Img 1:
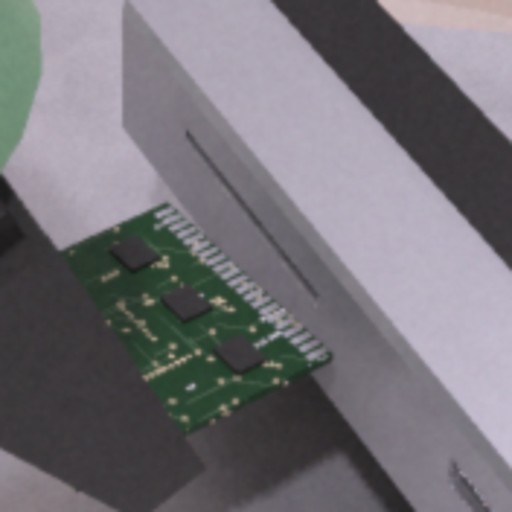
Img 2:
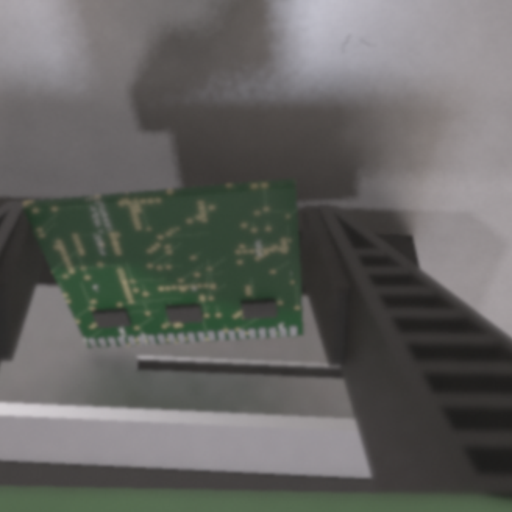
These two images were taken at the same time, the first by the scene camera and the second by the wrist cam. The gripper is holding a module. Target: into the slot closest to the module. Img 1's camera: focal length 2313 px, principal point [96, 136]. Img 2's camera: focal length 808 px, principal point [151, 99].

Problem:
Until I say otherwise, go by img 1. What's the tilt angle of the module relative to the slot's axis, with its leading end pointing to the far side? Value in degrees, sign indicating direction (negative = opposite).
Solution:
8
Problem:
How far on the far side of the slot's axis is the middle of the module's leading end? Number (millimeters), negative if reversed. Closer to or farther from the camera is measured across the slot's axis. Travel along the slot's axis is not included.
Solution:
-5.1
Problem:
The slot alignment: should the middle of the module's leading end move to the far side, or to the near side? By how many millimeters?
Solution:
5.1 mm to the far side
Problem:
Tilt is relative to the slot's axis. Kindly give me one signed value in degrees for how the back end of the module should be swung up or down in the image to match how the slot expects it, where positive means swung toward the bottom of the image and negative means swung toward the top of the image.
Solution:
-4°
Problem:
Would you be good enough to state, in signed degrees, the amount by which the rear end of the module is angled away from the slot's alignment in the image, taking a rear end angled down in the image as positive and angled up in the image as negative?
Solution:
+4°
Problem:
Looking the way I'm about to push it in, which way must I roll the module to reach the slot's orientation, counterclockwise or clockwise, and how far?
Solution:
Clockwise, 2°.
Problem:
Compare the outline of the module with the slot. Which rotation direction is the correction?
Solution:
Clockwise
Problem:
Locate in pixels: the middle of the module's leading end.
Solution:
[247, 278]
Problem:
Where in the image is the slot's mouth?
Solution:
[247, 213]
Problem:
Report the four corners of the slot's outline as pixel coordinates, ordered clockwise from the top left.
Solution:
[183, 127], [316, 294], [315, 305], [183, 138]
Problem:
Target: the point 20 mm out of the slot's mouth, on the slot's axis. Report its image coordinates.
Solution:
[139, 252]
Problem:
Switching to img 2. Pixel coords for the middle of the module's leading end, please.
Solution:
[194, 338]
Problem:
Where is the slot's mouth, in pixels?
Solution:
[246, 367]
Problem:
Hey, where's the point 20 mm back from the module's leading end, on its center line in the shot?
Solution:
[180, 287]
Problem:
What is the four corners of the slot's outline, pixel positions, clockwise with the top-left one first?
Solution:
[137, 357], [356, 366], [357, 378], [137, 368]
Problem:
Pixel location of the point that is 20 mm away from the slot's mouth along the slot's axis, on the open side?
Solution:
[254, 314]
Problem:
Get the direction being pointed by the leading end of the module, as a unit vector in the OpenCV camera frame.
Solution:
[0.16, 0.68, 0.71]
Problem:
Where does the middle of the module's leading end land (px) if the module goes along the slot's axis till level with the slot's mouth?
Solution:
[193, 353]
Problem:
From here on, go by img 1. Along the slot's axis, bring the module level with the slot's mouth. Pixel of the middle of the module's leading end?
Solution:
[279, 266]
